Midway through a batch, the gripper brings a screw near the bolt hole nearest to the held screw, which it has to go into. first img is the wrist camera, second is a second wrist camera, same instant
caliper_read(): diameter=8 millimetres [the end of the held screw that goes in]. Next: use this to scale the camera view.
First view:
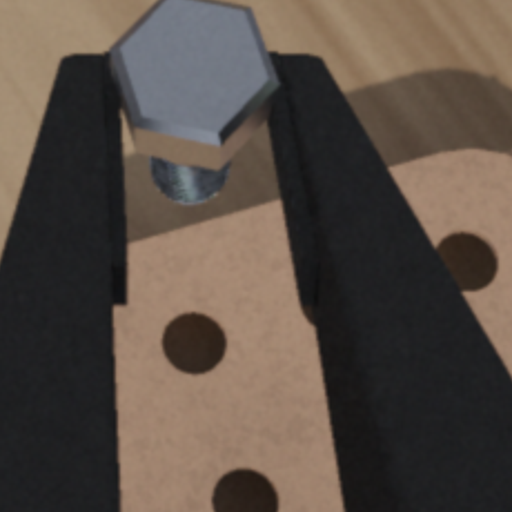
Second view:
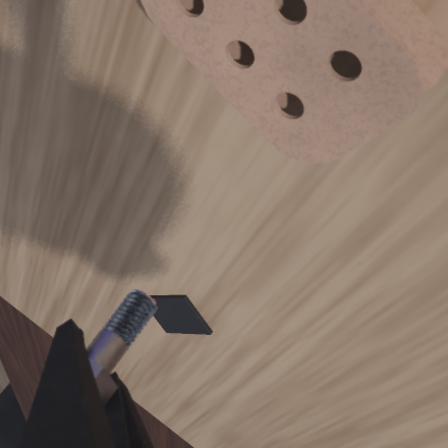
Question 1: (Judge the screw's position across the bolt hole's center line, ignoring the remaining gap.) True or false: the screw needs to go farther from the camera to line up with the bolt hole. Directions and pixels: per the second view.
False

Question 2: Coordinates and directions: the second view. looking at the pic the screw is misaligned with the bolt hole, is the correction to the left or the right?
to the left

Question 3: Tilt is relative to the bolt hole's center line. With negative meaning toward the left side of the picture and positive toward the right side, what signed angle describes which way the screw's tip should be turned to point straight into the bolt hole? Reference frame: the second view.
+2°

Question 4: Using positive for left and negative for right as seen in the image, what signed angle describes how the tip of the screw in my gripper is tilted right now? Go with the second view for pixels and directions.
2°
